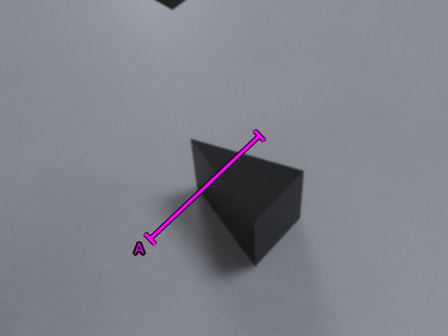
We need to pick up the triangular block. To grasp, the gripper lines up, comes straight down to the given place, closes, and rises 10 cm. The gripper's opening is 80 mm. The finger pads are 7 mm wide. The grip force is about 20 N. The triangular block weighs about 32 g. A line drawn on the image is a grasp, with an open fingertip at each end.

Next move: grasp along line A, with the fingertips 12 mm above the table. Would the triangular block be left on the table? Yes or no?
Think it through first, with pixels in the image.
Open fingertips: [150, 238] and [259, 135]
Way in: clear.
The fingers overlap it by 26 mm from their tips.
Width at the pads: 8 mm
Once gripped, the pads press on it about 20° from head-on.
Weight: about 32 g
Center of mass: [249, 200], 25 mm horizontally from the middle of where it's gripped
The pads can hold that.
Answer: No
